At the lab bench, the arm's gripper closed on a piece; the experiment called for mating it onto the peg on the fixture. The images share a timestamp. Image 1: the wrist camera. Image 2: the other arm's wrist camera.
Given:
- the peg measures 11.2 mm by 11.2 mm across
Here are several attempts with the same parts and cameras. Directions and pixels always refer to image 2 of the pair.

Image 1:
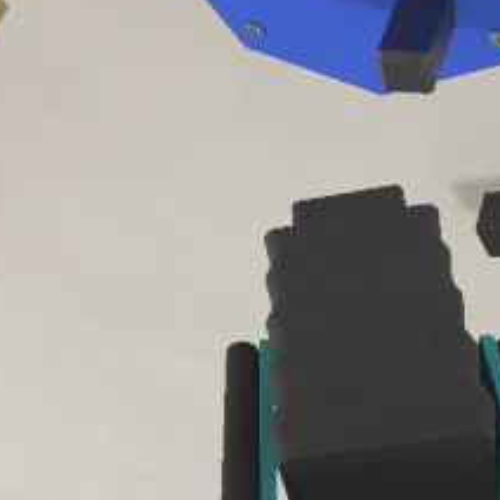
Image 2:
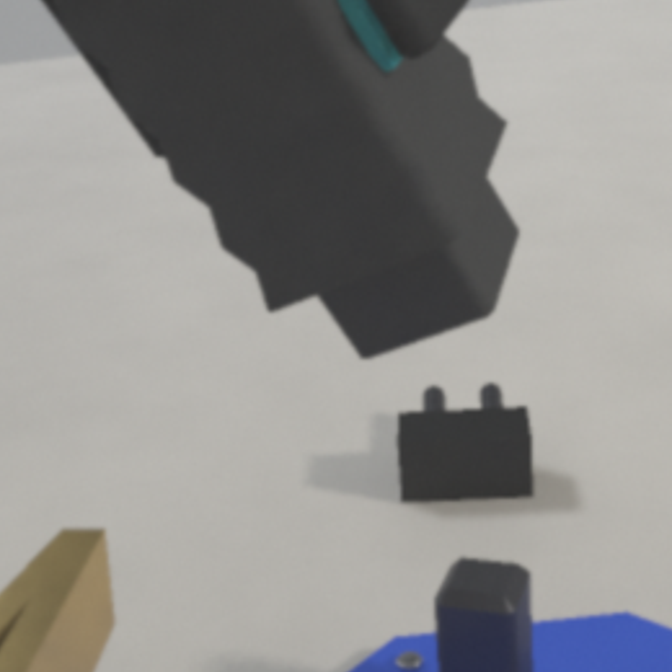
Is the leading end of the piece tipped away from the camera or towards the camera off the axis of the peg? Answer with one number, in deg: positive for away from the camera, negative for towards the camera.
8
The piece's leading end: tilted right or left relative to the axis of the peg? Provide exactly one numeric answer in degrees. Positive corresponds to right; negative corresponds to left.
27
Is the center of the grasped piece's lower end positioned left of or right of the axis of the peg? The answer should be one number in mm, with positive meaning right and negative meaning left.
-3
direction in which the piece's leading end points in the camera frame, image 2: [0.51, 0.75, 0.42]

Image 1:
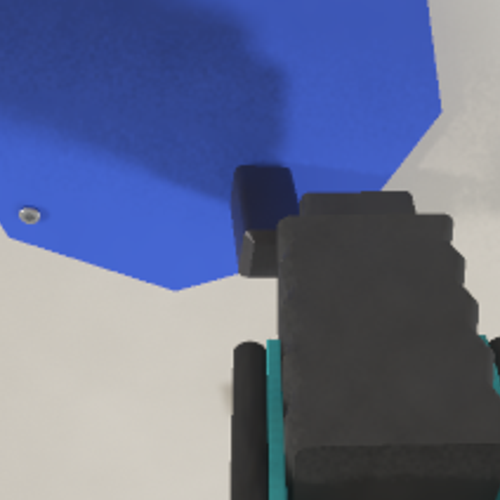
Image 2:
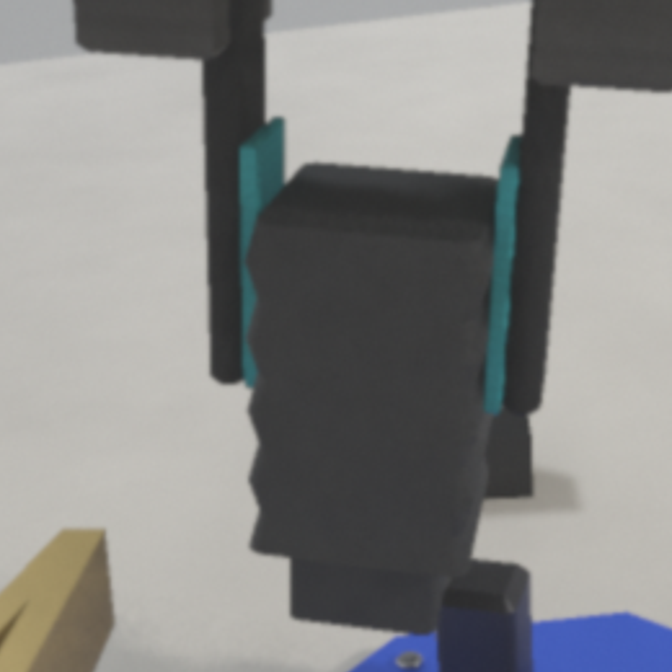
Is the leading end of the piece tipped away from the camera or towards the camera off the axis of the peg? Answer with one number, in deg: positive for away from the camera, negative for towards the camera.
2
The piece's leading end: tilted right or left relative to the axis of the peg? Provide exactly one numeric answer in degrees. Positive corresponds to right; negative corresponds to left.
-6
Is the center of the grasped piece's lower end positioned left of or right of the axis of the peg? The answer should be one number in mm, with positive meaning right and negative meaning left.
-14
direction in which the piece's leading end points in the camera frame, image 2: [-0.04, 0.92, 0.40]

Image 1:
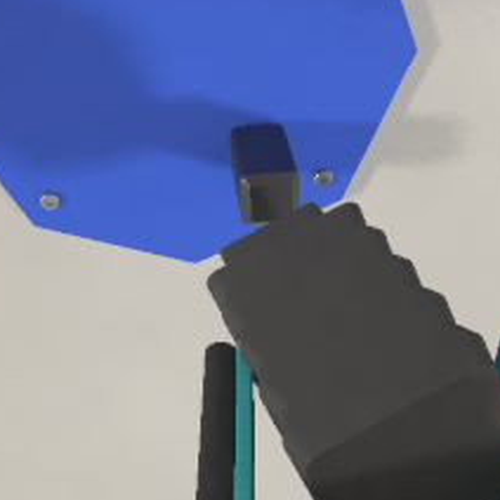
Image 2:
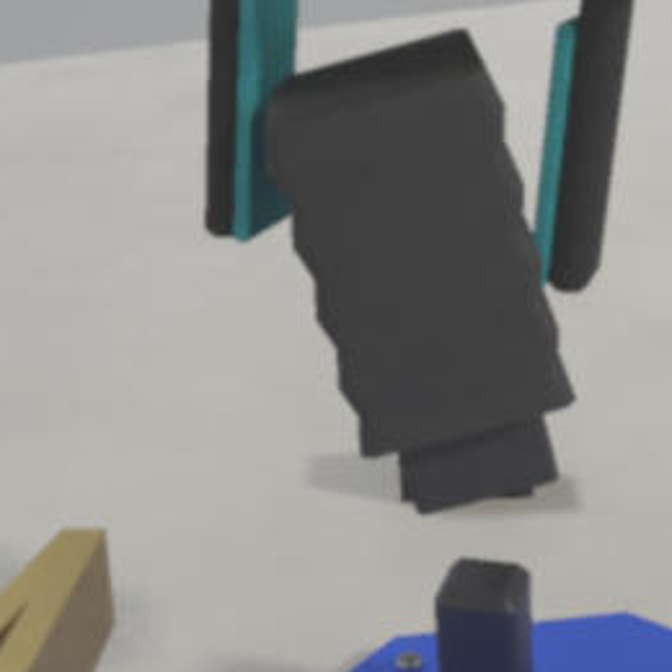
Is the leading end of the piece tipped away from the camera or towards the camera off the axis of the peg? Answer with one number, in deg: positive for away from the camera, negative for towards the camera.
3
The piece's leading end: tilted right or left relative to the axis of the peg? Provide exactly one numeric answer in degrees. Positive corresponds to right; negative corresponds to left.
11
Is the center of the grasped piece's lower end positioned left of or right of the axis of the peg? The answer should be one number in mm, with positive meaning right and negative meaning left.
1
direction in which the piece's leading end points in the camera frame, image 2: [0.26, 0.88, 0.41]
